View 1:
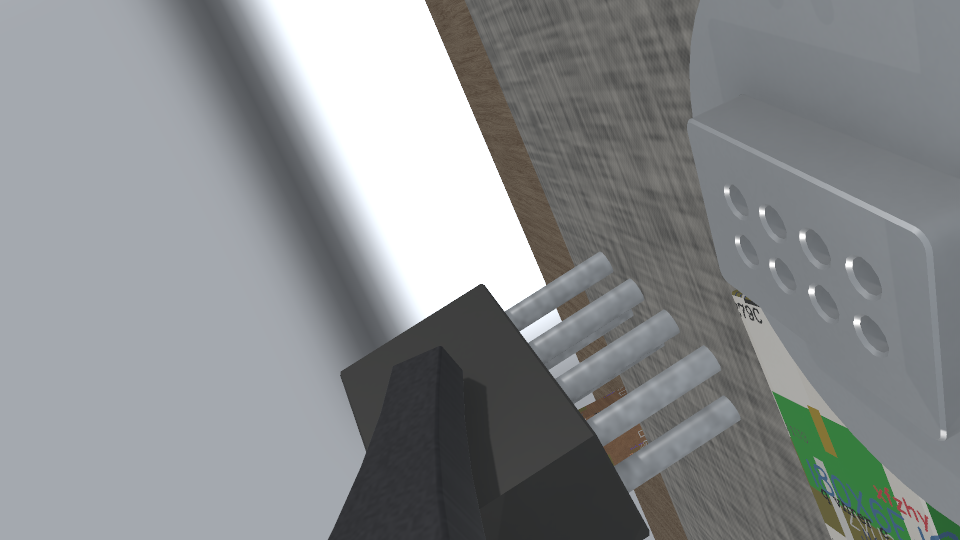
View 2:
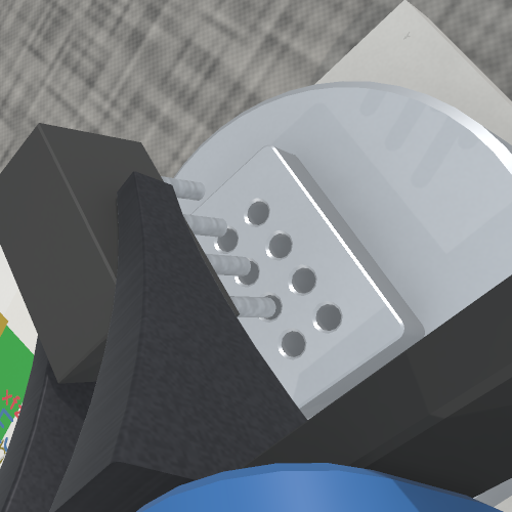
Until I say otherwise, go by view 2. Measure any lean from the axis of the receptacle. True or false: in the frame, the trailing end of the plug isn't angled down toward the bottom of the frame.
False
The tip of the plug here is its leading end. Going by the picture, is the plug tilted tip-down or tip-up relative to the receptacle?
tip-up
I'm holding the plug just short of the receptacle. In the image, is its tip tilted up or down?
Up
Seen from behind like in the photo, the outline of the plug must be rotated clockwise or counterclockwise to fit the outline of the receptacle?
counterclockwise
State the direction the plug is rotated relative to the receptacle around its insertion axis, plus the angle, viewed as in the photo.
clockwise, 2°
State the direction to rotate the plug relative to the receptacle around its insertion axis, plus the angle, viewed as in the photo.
counterclockwise, 2°
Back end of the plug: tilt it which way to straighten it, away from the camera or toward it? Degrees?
Toward the camera, 3°
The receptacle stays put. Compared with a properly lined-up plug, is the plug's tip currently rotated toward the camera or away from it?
The tip is rotated 3° toward the camera.
